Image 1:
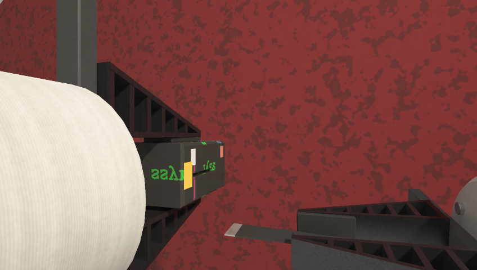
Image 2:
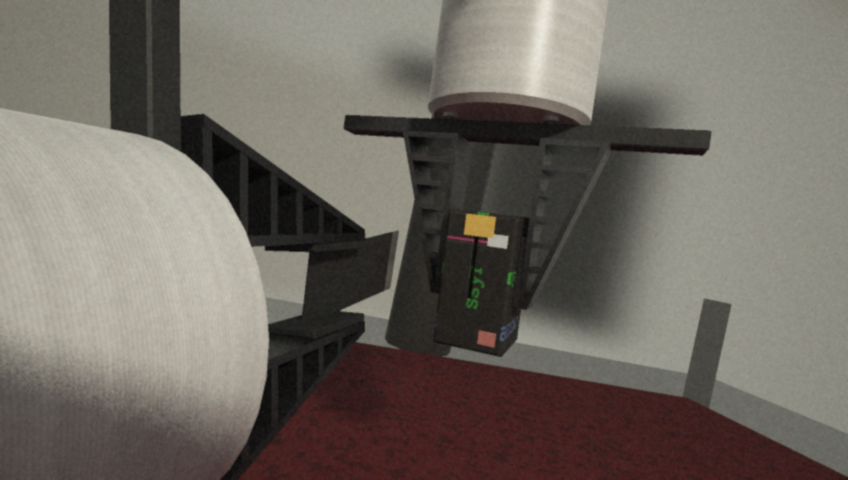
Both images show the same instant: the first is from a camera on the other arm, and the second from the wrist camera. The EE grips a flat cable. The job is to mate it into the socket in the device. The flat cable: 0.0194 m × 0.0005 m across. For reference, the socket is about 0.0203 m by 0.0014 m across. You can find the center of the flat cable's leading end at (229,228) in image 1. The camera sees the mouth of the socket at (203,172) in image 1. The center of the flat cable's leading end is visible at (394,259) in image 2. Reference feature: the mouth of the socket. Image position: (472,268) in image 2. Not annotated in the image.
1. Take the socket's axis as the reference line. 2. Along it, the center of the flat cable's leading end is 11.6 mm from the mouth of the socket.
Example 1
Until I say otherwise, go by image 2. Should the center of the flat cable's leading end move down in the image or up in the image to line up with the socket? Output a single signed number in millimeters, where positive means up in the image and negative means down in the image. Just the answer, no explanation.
-7.8
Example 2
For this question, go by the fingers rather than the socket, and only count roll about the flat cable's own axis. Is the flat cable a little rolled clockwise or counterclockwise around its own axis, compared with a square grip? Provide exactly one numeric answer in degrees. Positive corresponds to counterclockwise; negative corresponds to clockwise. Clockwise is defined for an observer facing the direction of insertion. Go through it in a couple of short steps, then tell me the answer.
Across its tip, its midline runs from (389,287) to (398,231)
Square in the fingers, that would run from (395,288) to (392,230)
So it's rolled about 13° clockwise
Final answer: -13
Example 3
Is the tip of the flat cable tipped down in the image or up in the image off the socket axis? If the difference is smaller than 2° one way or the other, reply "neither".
Up
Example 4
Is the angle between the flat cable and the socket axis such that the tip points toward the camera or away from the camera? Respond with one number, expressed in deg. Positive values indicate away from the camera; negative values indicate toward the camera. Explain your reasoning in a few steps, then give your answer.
If it were straight, the flat cable would be seen about 25° from end-on
It's seen about 31° from end-on
Its tail end leans 31 - 25 = 6° away from the camera, so its tip points toward the camera
Final answer: -6
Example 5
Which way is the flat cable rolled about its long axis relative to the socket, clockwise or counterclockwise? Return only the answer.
Clockwise
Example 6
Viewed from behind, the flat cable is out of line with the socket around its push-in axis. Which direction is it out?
Clockwise
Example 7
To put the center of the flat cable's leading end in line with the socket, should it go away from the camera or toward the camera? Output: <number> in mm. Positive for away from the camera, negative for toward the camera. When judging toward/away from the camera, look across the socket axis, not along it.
-21.3
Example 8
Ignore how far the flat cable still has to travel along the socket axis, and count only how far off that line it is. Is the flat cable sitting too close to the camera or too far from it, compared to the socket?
Too far
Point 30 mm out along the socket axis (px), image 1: (274,175)
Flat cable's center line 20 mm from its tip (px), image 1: (278,234)
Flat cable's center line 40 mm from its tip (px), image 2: (313,287)
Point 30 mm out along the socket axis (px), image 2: (441,277)
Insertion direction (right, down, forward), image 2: [0.37, -0.03, 0.93]
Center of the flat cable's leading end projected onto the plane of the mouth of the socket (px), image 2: (408,257)
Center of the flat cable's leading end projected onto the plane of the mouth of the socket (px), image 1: (203,226)
